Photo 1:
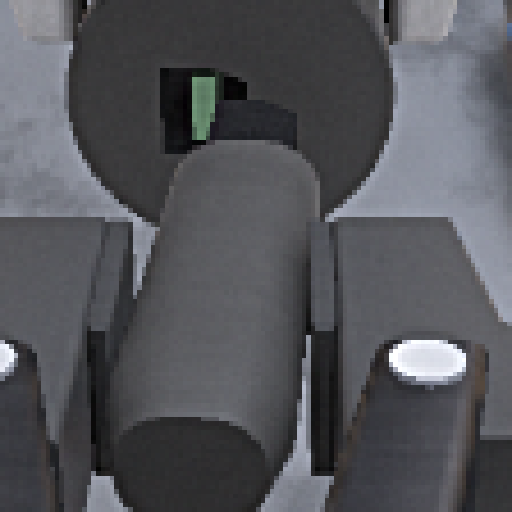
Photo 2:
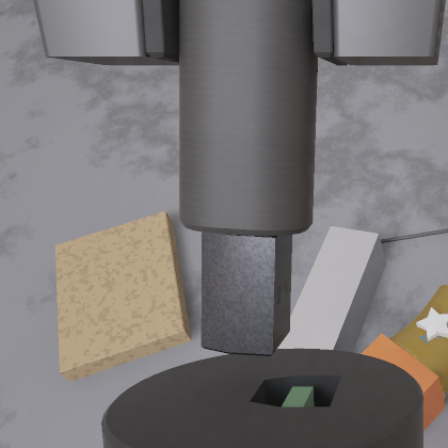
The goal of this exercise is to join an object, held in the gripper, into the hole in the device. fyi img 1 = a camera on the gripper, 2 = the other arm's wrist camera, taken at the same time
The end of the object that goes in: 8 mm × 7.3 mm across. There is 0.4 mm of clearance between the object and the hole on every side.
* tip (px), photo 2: [245, 342]
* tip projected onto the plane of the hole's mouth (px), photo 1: [259, 119]
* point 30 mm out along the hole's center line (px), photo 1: [184, 259]
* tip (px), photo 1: [258, 139]
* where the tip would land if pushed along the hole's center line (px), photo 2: [248, 387]
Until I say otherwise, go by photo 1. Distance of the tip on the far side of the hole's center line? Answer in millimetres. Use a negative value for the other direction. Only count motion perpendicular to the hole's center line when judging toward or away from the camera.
0.3
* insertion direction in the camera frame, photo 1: [0.00, -0.40, 0.92]
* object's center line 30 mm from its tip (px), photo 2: [250, 39]
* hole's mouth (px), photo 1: [203, 111]
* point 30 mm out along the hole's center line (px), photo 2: [285, 90]
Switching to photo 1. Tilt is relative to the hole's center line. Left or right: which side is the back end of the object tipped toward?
Left
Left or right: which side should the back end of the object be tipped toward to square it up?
Right
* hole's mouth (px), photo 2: [296, 390]
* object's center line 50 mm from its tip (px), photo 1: [194, 451]
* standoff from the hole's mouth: 4.8 mm
